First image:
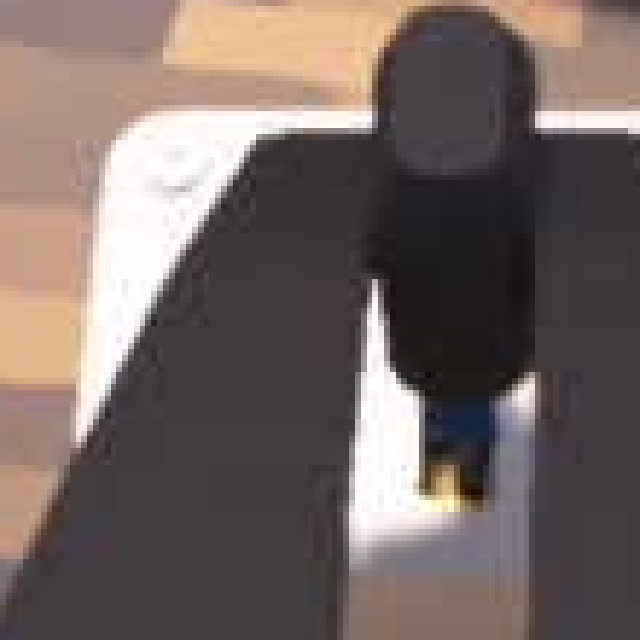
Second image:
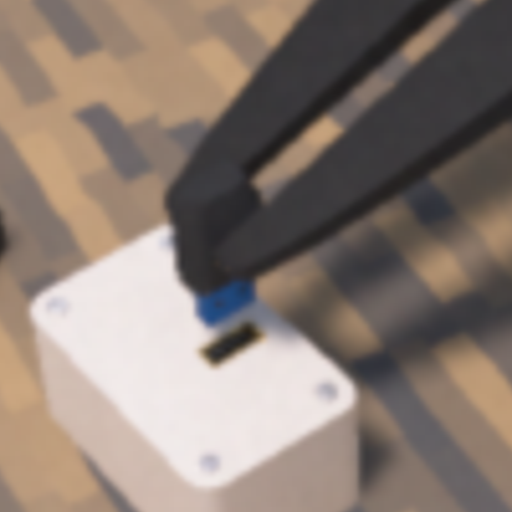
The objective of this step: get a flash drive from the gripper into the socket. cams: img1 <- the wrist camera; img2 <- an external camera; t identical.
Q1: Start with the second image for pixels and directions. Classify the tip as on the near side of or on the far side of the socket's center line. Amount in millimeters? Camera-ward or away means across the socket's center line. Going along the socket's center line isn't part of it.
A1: far side, 1.6 mm
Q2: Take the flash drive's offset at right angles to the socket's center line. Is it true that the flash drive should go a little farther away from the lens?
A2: No
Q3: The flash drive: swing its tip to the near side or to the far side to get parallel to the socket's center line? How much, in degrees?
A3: 0°
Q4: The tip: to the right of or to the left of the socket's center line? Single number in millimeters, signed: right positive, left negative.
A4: -0.5
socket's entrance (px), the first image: (452, 420)
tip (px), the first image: (469, 370)
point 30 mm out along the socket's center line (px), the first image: (433, 202)
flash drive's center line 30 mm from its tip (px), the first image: (452, 134)
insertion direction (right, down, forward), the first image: [0.00, 0.56, 0.83]
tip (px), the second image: (225, 309)
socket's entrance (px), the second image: (231, 344)
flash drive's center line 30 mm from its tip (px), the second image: (215, 201)
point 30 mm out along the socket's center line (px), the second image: (221, 239)
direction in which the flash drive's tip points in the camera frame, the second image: [0.12, 0.72, 0.68]
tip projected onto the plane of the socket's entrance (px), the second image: (228, 338)
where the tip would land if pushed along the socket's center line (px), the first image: (474, 426)
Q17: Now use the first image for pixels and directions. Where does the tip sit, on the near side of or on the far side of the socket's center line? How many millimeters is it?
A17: near side, 0.6 mm
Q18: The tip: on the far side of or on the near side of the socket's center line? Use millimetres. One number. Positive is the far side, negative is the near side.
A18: -0.6
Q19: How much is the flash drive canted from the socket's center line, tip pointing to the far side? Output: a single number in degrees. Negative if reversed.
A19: 0
